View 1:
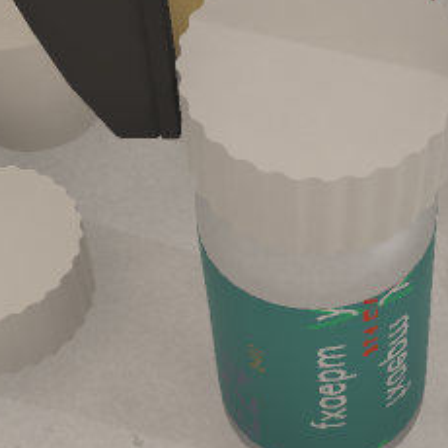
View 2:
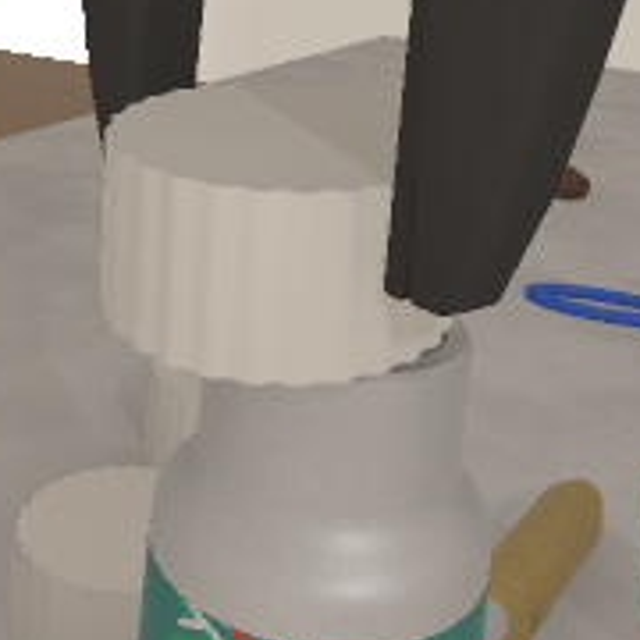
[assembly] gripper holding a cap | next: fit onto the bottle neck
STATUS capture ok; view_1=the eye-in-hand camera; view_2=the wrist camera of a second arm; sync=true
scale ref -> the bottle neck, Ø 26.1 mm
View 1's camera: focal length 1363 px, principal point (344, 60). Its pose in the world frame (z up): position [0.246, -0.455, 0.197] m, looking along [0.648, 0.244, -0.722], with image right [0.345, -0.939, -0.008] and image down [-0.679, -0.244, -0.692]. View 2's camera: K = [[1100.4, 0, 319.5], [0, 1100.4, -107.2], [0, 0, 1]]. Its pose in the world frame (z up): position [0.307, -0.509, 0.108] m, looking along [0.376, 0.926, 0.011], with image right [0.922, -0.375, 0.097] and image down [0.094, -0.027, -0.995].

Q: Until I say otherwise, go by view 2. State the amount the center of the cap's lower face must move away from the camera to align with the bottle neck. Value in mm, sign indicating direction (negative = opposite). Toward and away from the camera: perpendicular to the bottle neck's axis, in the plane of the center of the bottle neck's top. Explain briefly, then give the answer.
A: View 2: bottom at (279, 292), bottle neck at (340, 319)
View 1: bottom at (318, 138), bottle neck at (312, 105)
Let g be the gap along the axis, d the offset away from view 2's camera, and s the offset to the right in view 2
s ≈ -6.1 mm
In view 2 it looks 1.6 mm out along the axis: 0.94 g + 0.35 d + 0.01 s = 1.6
In view 1 it looks 0.6 mm across the axis (right is positive): -0.69 d + 0.72 s = 0.6
Solving: g = 4.5 mm, d = -7.2 mm
=> 7.2
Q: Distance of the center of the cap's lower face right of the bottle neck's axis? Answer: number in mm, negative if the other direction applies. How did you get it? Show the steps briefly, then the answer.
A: Bottom at (279, 292), bottle neck at (340, 319)
Gap along the axis ≈ 4.5 mm
Pushed straight on, it lands at (274, 341)
Its miss has a component of 63.5 px left
Scale that way ≈ 10.48 px/mm
Offset = 63.5 / 10.48 = 6.1 mm
=> -6.1
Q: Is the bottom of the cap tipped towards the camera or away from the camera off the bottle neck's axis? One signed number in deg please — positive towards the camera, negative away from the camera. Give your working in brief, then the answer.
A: If it were straight, the cap would be seen about 71° from end-on
It's seen about 65° from end-on
Its top leans 71 - 65 = 6° towards the camera, so its bottom points away from the camera
=> -6
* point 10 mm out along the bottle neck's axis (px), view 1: (310, 50)
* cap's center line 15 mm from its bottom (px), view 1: (321, 62)
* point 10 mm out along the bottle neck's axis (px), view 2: (350, 217)
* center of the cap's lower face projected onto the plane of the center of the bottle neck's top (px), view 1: (319, 161)
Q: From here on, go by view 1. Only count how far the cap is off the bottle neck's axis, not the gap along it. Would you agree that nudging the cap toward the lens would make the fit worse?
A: Yes
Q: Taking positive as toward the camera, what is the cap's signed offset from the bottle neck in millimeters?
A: +9.4 mm
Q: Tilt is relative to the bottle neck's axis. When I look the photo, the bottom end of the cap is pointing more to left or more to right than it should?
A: left
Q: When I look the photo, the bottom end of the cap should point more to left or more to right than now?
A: right
